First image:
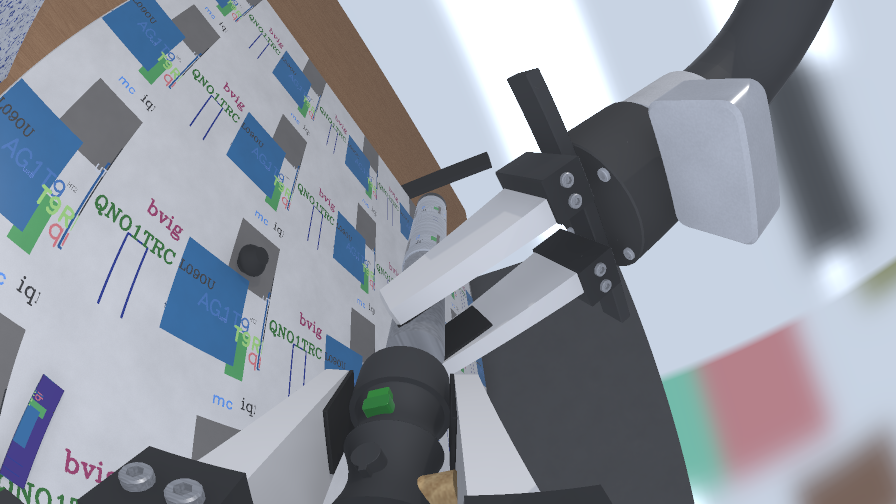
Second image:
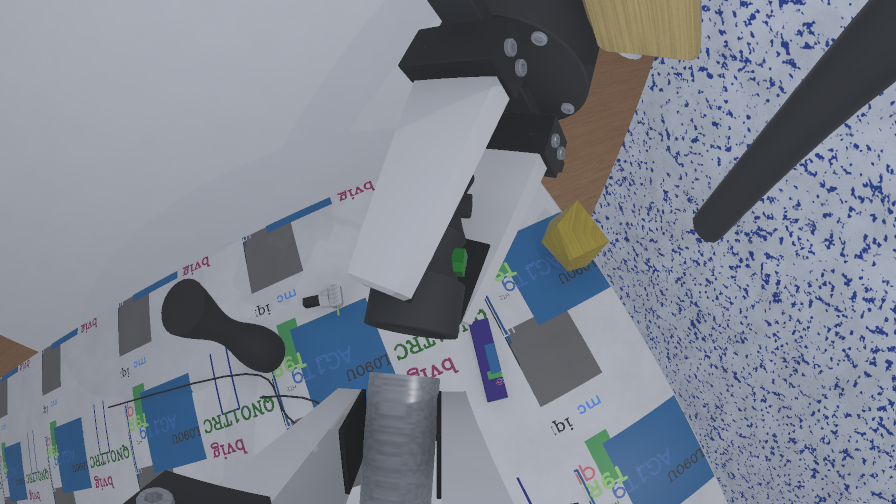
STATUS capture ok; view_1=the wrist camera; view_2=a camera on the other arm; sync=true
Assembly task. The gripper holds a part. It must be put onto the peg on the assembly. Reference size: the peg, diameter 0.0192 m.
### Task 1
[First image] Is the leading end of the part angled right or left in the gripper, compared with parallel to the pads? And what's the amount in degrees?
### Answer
0°
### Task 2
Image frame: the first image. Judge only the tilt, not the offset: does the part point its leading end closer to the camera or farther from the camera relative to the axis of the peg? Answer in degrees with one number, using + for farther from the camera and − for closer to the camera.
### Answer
6
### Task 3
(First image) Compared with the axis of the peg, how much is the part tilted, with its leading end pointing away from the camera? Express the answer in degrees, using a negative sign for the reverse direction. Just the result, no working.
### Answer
6
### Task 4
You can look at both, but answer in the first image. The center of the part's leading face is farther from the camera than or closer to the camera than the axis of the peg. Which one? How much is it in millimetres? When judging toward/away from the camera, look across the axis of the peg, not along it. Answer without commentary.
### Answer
farther, 1 mm
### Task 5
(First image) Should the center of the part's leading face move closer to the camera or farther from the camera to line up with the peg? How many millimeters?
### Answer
closer, 1 mm
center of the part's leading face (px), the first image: (404, 383)
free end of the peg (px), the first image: (414, 354)
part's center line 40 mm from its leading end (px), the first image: (388, 491)
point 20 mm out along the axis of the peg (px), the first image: (410, 398)
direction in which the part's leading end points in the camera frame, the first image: [0.01, -0.29, 0.96]
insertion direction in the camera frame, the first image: [0.01, -0.39, 0.92]
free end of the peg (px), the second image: (404, 375)
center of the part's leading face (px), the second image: (410, 331)
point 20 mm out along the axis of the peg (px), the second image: (410, 304)
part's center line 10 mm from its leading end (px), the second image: (416, 297)
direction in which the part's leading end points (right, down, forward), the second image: [-0.15, 0.94, -0.30]
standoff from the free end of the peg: 13 mm
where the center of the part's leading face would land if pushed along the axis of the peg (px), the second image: (406, 376)
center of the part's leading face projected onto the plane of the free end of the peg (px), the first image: (407, 357)
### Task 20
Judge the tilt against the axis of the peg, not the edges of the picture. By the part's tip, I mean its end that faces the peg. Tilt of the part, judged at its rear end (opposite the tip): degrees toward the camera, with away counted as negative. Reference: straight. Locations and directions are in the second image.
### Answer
3°
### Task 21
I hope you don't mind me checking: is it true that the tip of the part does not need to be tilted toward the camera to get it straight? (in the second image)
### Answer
No
